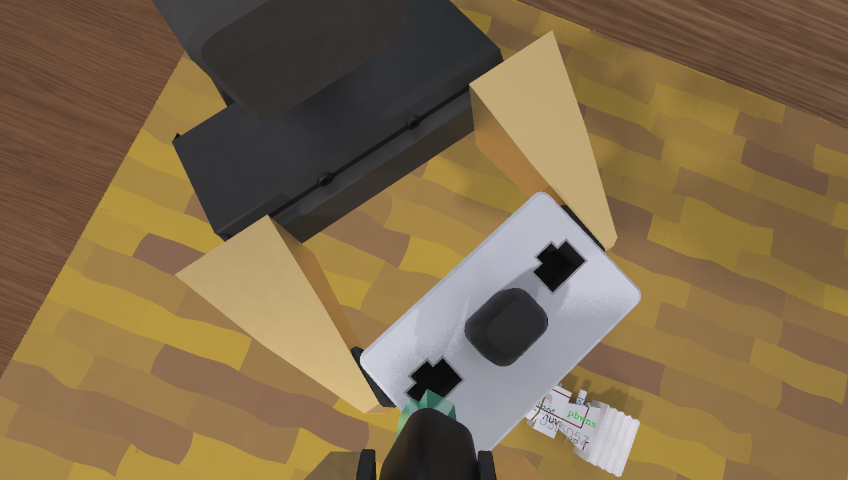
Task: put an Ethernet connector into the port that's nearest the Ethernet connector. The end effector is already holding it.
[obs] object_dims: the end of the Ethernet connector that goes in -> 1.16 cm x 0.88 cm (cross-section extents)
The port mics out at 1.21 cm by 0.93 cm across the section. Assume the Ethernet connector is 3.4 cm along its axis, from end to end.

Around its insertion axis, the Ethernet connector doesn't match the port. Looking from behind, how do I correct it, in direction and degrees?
Clockwise by 18°

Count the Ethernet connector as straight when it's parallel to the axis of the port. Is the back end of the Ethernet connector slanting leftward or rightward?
It slants leftward.

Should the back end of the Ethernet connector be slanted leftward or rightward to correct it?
It should be slanted rightward.

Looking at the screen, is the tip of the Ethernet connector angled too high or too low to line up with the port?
Too high

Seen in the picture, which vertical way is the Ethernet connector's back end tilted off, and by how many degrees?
Down, 11°

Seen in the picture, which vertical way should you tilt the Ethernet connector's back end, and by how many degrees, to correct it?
Up, 11°

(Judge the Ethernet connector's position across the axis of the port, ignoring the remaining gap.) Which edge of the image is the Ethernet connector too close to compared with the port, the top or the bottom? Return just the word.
bottom

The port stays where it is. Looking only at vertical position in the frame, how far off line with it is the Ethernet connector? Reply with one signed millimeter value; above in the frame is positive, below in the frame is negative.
-4.4 mm

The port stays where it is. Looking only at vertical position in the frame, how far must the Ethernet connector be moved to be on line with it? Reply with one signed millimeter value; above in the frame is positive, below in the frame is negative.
+4.4 mm

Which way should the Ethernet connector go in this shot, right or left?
It should go right.

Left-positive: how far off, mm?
2.3 mm

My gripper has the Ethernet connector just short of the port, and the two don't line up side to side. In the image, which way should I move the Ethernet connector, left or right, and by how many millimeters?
Right, 2.3 mm
